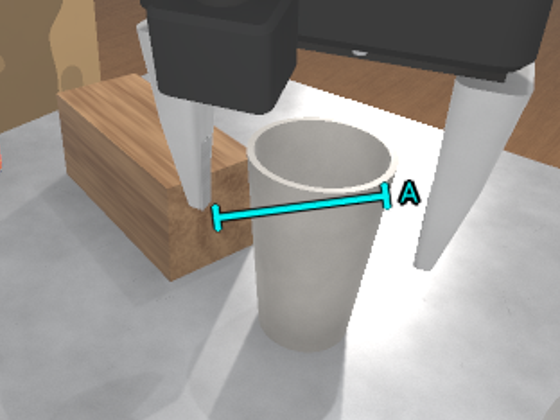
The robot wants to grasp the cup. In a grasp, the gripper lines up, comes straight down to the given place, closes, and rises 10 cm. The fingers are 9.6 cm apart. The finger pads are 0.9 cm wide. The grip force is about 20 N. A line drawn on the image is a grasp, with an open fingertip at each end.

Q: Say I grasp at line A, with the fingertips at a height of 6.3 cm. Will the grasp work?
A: Yes.
